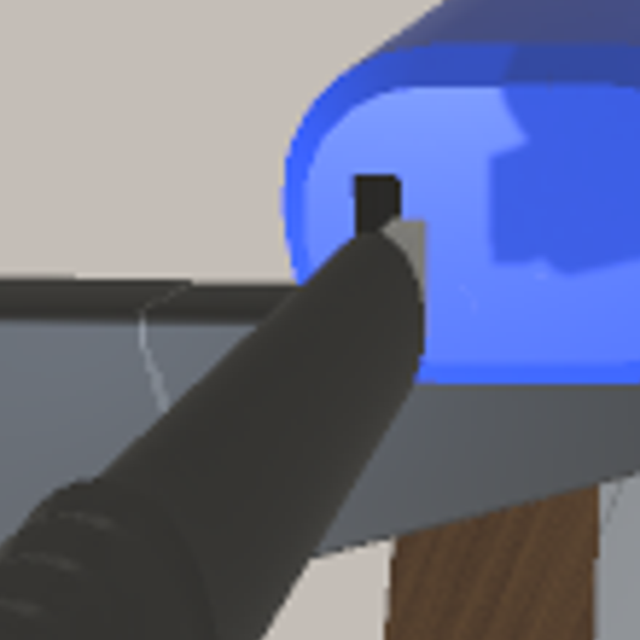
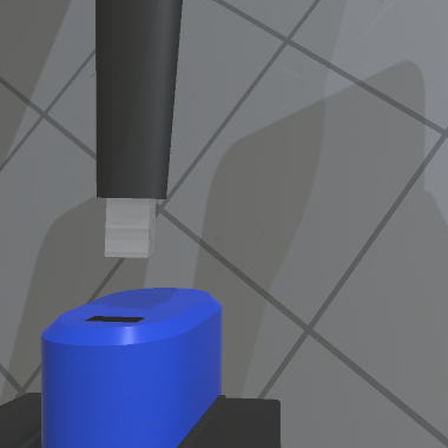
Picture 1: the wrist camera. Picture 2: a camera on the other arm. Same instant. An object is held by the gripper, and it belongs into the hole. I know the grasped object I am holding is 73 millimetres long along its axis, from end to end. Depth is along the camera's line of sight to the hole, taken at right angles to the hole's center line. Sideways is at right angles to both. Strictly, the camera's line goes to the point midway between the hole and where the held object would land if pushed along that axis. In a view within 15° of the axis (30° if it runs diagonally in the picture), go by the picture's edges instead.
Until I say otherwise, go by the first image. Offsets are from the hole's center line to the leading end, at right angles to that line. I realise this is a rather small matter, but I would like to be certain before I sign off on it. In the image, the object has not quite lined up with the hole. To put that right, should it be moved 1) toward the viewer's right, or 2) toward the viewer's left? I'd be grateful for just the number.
2
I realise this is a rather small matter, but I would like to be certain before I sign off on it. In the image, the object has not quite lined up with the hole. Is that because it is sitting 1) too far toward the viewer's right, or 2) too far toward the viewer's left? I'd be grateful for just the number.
1
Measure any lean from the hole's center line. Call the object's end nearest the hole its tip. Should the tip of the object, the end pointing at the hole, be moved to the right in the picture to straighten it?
Yes
